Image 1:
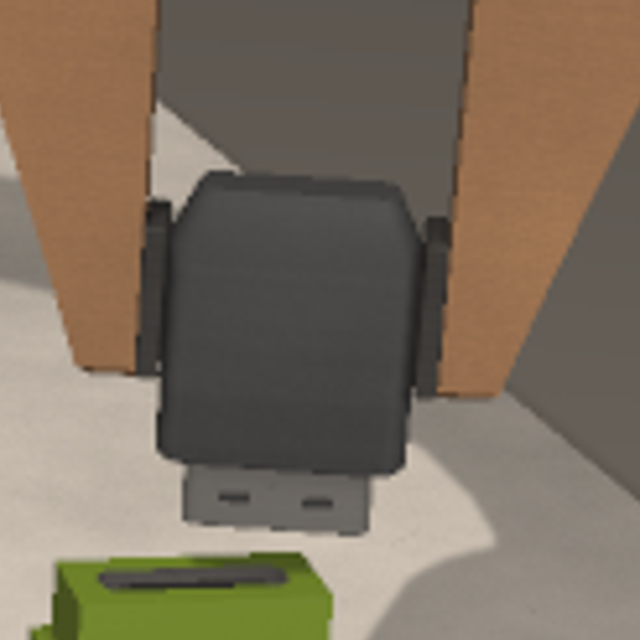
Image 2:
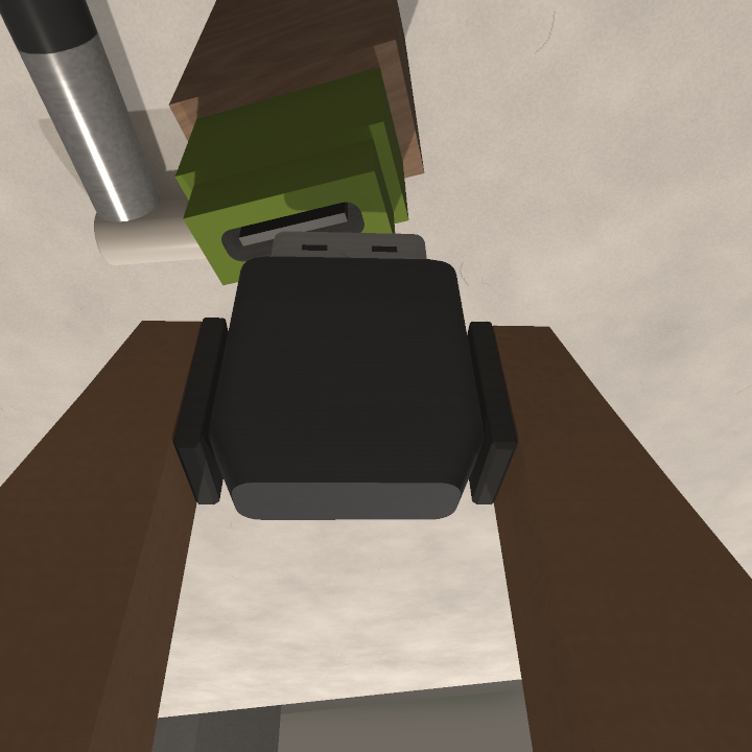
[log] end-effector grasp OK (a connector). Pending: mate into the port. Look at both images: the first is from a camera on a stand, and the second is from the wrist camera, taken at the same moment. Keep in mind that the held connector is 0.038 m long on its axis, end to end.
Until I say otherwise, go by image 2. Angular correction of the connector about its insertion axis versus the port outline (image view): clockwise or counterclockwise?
counterclockwise
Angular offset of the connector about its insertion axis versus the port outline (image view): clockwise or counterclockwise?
clockwise
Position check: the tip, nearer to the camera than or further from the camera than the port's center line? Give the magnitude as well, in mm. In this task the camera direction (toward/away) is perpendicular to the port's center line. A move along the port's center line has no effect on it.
3 mm nearer
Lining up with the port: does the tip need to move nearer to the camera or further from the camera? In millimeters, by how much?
3 mm further
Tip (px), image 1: [274, 523]
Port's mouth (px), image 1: [193, 578]
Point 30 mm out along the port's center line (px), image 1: [211, 314]
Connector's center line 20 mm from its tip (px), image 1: [288, 347]
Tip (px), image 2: [349, 247]
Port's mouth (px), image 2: [292, 233]
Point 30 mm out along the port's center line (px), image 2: [273, 398]
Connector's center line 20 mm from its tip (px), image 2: [348, 358]
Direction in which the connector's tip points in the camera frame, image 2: [-0.02, -0.76, 0.65]
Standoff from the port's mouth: 6 mm
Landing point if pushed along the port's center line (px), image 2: [349, 220]
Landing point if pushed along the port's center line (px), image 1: [270, 575]
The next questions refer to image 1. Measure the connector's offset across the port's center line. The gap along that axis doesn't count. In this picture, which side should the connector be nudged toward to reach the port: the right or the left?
It should be nudged toward the left.
